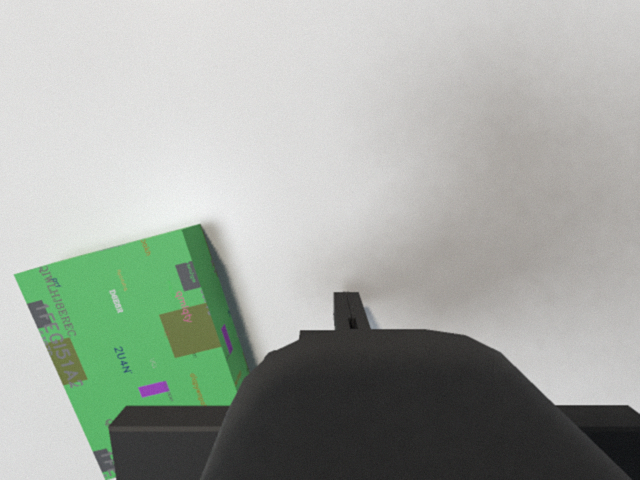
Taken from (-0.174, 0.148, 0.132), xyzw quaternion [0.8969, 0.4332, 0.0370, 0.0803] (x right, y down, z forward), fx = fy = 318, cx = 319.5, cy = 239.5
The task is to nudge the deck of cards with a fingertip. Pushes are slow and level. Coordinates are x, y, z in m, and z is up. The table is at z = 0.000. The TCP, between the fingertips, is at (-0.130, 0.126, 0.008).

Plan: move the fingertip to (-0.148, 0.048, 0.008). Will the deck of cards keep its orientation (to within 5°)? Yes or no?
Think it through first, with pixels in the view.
The push goes from (345, 302) to (176, 377).
In the view, it goes mostly left.
The center of mass is at (152, 352).
The push's line passes below the center of mass.
Pushing left, below the center of mass, turns it clockwise.
Answer: No
